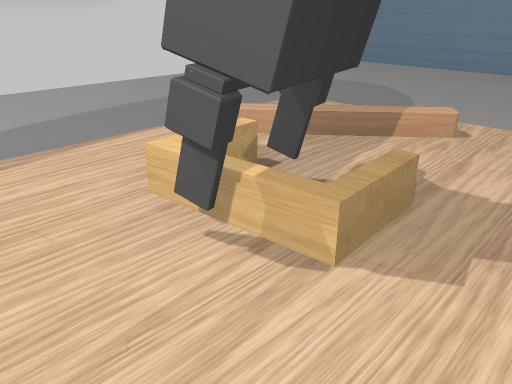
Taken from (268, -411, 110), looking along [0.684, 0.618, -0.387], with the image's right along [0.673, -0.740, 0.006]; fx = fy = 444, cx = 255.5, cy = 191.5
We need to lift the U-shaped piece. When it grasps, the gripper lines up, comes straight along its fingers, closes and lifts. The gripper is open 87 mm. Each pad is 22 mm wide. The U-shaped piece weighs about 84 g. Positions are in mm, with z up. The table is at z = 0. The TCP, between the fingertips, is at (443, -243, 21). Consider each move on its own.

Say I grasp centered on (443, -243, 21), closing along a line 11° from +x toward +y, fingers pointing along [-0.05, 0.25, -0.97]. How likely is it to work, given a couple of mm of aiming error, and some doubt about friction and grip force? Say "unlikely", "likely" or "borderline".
likely

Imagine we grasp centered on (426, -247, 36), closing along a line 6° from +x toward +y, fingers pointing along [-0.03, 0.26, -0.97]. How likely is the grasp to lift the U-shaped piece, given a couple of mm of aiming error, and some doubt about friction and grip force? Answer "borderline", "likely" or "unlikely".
borderline

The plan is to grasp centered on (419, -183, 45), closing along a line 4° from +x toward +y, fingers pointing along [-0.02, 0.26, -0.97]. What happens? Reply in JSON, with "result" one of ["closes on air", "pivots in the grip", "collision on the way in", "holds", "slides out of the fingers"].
{"result": "closes on air"}

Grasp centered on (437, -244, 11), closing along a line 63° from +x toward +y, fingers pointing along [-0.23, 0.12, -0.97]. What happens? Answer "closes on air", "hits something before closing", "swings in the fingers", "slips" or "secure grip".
hits something before closing

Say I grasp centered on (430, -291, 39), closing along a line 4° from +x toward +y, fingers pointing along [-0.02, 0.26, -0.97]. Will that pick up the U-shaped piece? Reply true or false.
false

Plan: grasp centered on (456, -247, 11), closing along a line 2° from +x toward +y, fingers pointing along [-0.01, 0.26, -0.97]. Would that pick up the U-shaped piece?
Yes.

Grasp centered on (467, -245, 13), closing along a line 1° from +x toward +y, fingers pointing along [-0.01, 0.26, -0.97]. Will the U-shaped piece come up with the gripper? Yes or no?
No
